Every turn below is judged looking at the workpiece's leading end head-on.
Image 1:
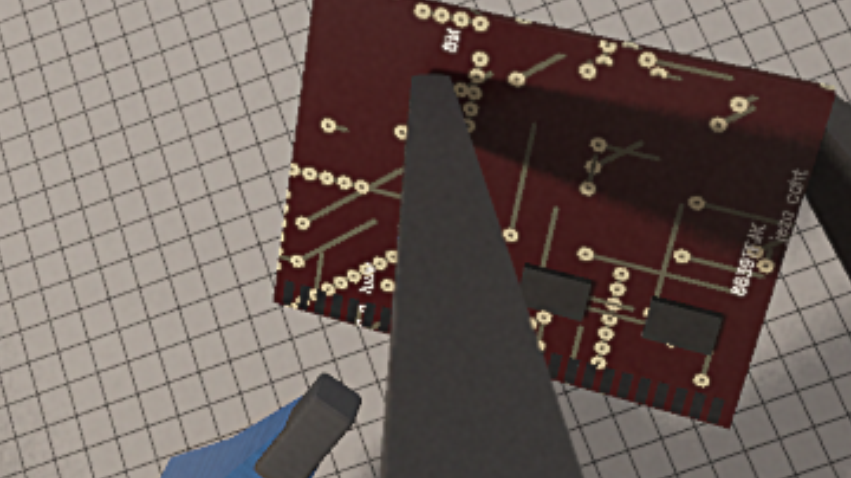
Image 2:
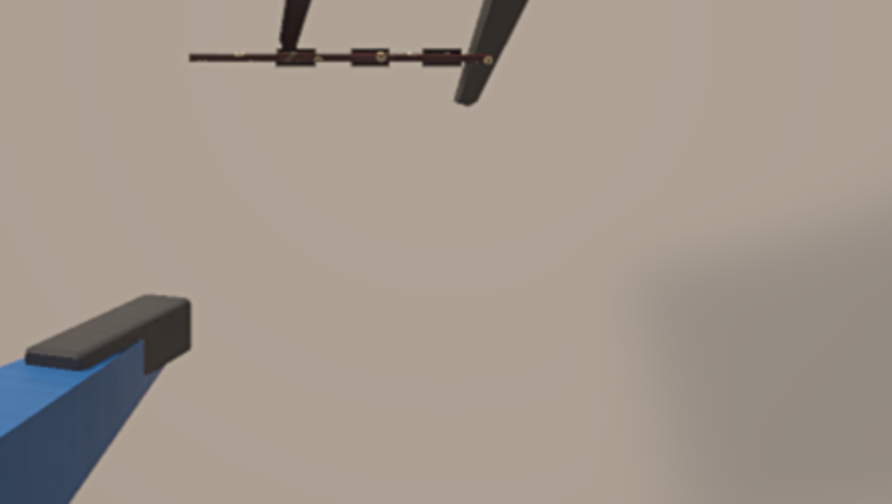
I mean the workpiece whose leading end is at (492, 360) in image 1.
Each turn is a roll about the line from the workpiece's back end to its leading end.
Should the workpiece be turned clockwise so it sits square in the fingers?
Yes

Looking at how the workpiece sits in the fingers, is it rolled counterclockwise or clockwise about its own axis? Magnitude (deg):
Counterclockwise, 17°
